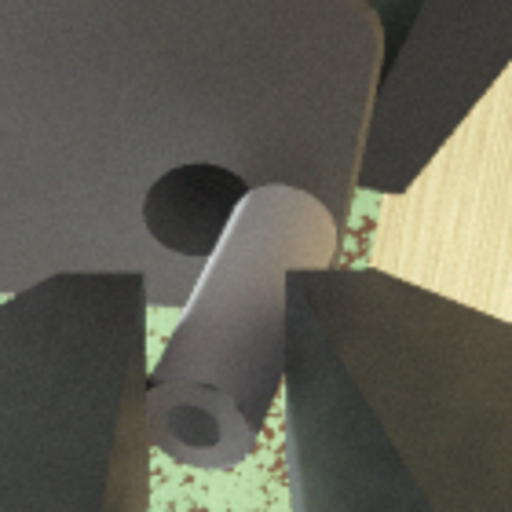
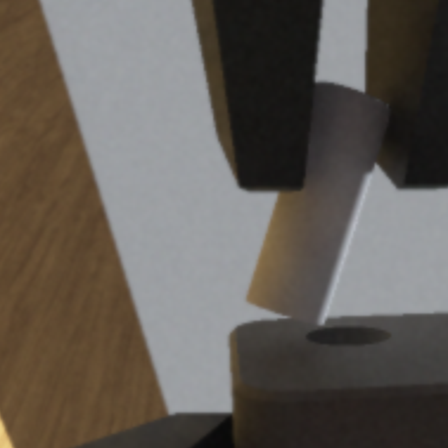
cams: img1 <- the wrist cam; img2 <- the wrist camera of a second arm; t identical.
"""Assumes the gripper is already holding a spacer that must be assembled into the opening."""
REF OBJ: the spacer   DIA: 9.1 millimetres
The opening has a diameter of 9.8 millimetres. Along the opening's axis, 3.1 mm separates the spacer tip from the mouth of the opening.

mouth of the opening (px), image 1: [198, 210]
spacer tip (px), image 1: [285, 228]
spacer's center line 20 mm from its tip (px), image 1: [213, 383]
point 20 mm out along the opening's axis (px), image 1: [206, 356]
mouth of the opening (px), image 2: [348, 335]
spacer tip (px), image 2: [284, 312]
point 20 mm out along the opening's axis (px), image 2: [346, 156]
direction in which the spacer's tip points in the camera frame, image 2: [-0.31, 0.94, 0.11]
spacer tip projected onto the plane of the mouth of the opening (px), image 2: [285, 340]
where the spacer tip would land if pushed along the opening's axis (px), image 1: [282, 208]

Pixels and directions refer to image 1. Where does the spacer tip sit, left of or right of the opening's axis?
right

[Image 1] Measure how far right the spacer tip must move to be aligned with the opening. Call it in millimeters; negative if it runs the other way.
-7.3

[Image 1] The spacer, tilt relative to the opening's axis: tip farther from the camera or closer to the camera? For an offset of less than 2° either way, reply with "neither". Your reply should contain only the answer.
neither

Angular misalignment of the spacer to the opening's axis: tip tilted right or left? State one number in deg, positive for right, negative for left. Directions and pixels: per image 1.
20

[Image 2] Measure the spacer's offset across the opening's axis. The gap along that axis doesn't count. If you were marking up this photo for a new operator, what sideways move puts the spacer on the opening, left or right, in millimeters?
Right, 7.1 mm

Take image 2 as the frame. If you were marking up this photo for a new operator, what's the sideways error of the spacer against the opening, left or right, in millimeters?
Left, 7.1 mm

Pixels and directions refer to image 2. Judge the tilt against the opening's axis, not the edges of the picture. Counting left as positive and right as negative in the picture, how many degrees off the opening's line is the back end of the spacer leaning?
-19°
